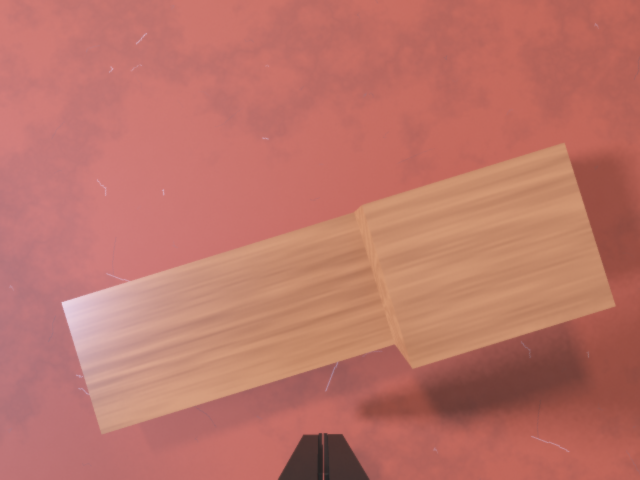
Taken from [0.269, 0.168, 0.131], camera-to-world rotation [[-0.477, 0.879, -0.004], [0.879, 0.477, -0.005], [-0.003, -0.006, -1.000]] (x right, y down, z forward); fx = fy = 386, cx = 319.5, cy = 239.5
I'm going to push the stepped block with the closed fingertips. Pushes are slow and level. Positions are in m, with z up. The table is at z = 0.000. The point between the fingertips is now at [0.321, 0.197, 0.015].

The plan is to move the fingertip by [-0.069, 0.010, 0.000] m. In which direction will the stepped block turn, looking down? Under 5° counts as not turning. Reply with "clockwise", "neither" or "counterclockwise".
counterclockwise

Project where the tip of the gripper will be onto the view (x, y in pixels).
[461, 253]
